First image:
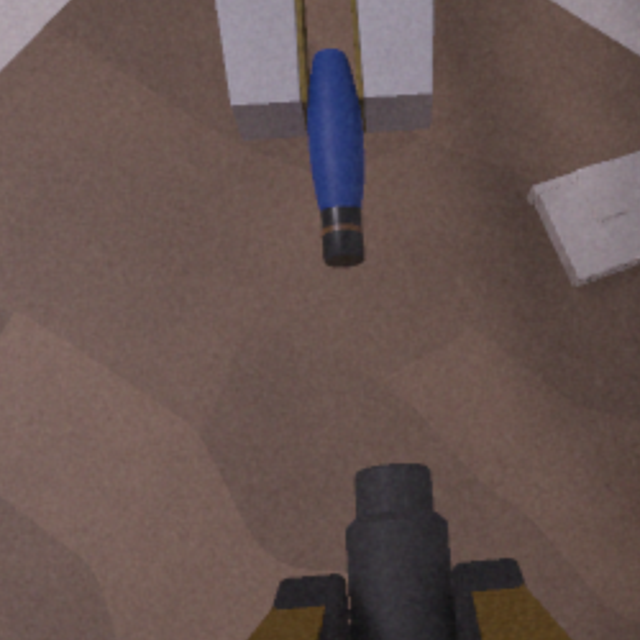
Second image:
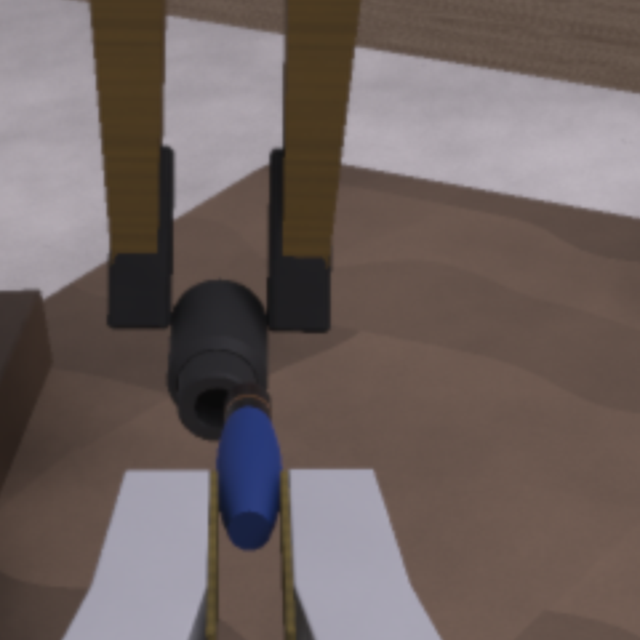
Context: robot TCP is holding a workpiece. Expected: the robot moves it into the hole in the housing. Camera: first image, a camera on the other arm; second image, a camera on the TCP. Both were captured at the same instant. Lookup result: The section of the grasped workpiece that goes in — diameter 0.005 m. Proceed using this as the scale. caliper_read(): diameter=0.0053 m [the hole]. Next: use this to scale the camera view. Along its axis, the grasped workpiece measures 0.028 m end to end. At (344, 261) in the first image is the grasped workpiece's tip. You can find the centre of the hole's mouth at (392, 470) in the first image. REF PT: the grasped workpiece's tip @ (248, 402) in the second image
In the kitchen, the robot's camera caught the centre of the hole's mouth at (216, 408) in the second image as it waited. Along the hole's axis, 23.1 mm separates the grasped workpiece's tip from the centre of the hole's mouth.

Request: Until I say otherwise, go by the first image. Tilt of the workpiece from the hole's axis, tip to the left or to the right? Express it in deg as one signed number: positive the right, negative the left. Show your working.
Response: Tip at (344, 261)
20 mm back along its center line: (333, 110)
If it were straight, that would be at (335, 114)
The difference has a component of 1.0 px to the left
At about 7.98 px/mm, that's 1.0 / 7.98 = 0.1 mm
Its tail end leans asin(0.1 / 20) = 0° that way
=> 0
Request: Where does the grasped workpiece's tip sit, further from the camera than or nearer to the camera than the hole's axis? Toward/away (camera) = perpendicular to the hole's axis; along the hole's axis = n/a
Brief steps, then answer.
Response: The first image: tip at (344, 261), hole at (392, 470)
The second image: tip at (248, 402), hole at (216, 408)
Let g be the gap along the axis, d the offset away from the first image's camera, and s the offset to the right in the first image
s ≈ -4.2 mm
In the first image it looks 25.1 mm out along the axis: 0.99 g - 0.17 d = 25.1
In the second image it looks -0.8 mm out along the axis: 0.5 g + 0.87 d + 0.04 s = -0.8
Solving: g = 23.0 mm, d = -13.9 mm
=> Nearer
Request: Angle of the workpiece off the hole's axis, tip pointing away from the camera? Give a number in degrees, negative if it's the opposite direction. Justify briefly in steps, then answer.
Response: Tip at (344, 261)
20 mm back along its center line: (333, 110)
If it were straight, that would be at (335, 114)
The difference has a component of 4.2 px nearer to the camera
At about 4.12 px/mm, that's 4.2 / 4.12 = 1.0 mm
Its tail end leans asin(1.0 / 20) = 3° that way, so its tip points further from the camera
=> 3
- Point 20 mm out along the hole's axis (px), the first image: (381, 320)
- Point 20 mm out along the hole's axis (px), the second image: (214, 497)
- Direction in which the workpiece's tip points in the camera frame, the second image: [0.01, -0.34, 0.94]
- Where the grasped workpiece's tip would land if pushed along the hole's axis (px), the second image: (248, 305)
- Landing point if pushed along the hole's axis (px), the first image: (356, 451)
